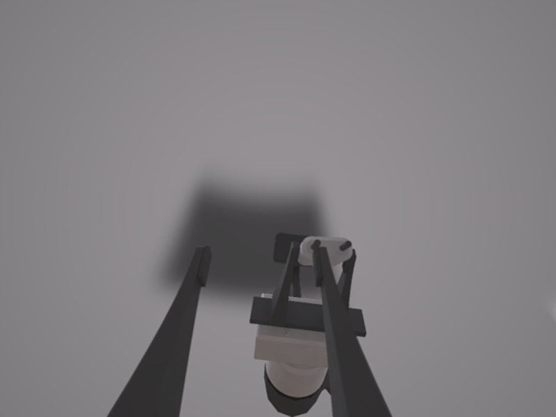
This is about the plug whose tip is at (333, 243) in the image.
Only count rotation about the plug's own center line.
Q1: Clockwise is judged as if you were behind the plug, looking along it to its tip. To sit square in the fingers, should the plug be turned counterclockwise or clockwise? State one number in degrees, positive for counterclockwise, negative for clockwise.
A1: 5

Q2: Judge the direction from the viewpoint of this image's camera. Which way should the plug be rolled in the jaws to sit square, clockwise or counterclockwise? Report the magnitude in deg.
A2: 5 deg clockwise

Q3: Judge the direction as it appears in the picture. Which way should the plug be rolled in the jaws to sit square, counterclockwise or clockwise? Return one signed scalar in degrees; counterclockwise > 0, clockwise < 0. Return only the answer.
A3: -5

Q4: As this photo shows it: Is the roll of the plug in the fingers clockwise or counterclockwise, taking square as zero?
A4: Counterclockwise
